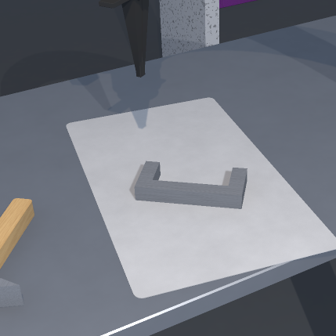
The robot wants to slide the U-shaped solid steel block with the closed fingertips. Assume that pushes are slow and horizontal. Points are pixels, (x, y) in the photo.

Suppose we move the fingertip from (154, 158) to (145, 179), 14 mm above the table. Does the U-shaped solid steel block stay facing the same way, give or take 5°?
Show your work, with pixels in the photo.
In the photo, it goes mostly down.
The center of mass is at (190, 188).
The push's line passes left of the center of mass.
Pushing down, left of the center of mass, turns it counterclockwise.
Answer: No.
